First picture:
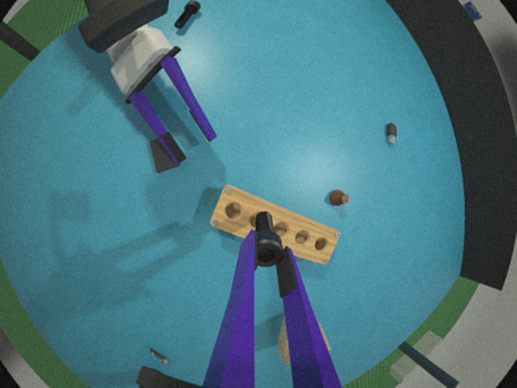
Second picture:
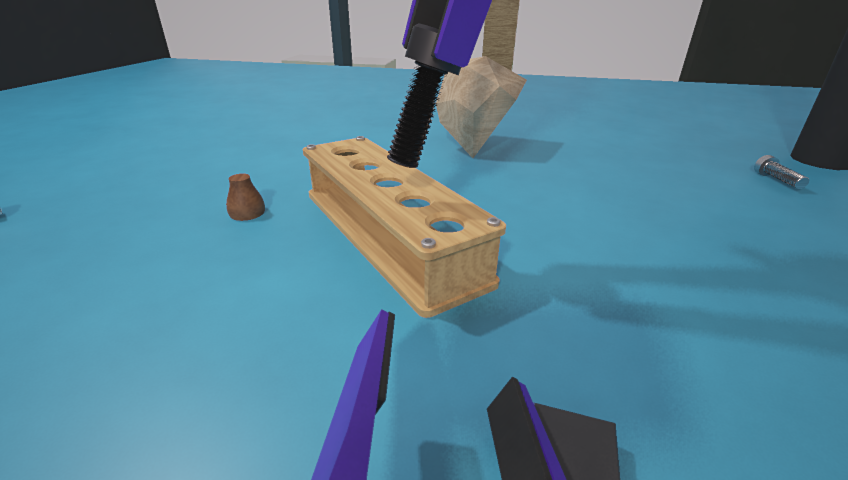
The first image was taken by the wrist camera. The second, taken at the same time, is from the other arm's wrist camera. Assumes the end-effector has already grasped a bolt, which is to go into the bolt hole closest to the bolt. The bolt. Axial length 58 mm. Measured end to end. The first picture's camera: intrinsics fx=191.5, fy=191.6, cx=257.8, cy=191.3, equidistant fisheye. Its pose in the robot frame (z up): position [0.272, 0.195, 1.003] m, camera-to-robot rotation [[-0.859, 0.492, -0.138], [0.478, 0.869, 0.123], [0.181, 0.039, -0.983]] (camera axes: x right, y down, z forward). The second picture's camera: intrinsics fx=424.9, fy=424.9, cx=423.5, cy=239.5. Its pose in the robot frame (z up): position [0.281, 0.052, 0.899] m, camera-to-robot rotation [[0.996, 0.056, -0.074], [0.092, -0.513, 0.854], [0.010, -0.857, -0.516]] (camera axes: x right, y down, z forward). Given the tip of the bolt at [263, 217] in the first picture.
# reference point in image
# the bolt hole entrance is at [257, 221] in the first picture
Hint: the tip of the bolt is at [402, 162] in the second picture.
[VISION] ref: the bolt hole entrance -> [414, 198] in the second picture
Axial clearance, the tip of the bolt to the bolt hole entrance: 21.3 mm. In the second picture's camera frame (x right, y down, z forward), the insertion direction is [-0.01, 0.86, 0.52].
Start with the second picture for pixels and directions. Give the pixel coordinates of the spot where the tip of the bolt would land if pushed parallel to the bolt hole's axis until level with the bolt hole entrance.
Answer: [402, 202]
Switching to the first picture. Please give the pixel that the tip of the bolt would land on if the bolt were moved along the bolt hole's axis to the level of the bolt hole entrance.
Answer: [259, 214]
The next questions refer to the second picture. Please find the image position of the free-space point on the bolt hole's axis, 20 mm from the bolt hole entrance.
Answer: [414, 161]
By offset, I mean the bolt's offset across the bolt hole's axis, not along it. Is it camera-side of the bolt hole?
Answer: Yes.
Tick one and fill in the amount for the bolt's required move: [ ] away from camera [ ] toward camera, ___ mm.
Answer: Away from camera, 4.7 mm
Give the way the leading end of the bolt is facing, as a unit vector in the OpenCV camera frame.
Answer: [-0.31, 0.88, 0.37]
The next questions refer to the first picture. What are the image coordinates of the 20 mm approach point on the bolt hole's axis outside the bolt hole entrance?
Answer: [261, 225]
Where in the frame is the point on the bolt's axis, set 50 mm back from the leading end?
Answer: [265, 248]
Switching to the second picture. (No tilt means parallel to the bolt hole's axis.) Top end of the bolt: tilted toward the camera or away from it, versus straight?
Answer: Away
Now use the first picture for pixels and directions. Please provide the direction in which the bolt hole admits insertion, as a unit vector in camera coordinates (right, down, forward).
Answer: [-0.18, -0.04, 0.98]
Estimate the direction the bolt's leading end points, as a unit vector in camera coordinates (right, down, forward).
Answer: [0.00, -0.32, 0.95]
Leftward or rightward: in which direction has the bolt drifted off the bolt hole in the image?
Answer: Rightward
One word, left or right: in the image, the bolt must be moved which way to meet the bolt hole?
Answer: left
